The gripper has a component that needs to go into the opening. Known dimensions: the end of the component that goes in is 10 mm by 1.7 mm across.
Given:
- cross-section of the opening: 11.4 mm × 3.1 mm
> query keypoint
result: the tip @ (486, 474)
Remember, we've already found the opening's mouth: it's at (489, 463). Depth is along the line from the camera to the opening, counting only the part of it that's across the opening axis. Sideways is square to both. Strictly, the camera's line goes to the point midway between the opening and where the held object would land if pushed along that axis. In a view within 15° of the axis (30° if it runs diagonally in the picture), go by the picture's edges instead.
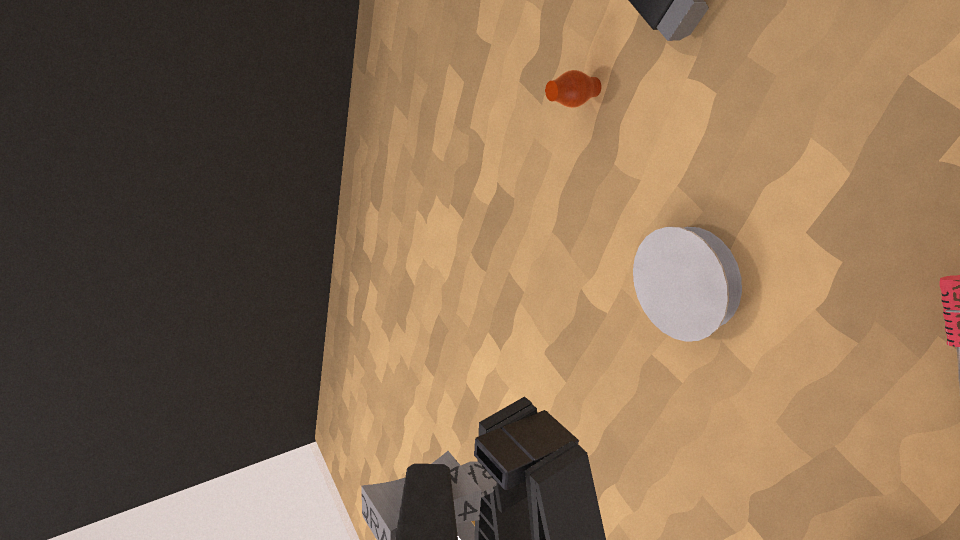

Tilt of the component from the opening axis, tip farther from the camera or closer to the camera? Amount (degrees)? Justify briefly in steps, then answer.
Tip at (486, 474)
30 mm back along its center line: (376, 523)
If it were straight, that would be at (376, 523)
The difference has a component of 0.0 px closer to the camera
At about 1.27 px/mm, that's 0.0 / 1.27 = 0.0 mm
Its rear end leans asin(0.0 / 30) = 0° that way
Answer: 0°

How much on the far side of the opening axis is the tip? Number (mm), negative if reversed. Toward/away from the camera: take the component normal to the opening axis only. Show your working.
Tip at (486, 474), opening at (489, 463)
Gap along the axis ≈ 2.2 mm
Pushed straight in, it lands at (494, 470)
Its miss has a component of 1.8 px closer to the camera
Scale that way ≈ 1.79 px/mm
Offset = 1.8 / 1.79 = 1.0 mm
Answer: -1.0

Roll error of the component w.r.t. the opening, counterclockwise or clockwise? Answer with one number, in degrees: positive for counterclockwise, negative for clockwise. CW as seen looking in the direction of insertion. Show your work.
Across its tip, its midline runs from (477, 463) to (496, 484)
Matched to the opening, that would run from (477, 463) to (496, 484)
So it's rolled about 0°
Answer: 0

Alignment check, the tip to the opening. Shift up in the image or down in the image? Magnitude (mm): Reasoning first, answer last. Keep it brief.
Tip at (486, 474), opening at (489, 463)
Gap along the axis ≈ 2.2 mm
Pushed straight in, it lands at (494, 470)
Its miss has a component of 8.3 px down in the image
Scale that way ≈ 4.15 px/mm
Offset = 8.3 / 4.15 = 2.0 mm
Answer: 2.0 mm up

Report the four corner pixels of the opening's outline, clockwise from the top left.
(477, 445), (502, 473), (501, 483), (476, 454)

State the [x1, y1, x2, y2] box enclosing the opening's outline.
[476, 445, 502, 483]

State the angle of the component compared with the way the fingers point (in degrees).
60

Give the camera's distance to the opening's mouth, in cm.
16.7 cm

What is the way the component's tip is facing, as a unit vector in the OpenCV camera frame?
[0.83, -0.20, 0.52]

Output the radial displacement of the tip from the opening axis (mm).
2.3
